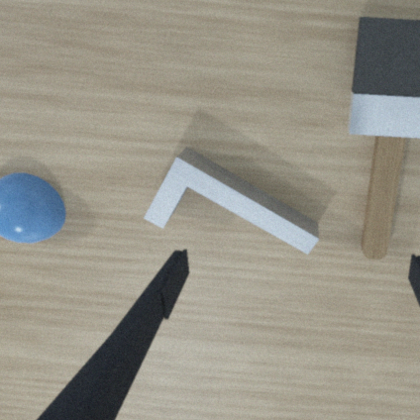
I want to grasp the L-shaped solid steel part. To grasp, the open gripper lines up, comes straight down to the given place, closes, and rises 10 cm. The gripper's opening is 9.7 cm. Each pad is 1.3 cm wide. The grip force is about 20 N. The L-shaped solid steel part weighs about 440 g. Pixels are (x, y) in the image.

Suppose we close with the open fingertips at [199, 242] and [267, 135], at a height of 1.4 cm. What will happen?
It's held firmly, and lifts cleanly.
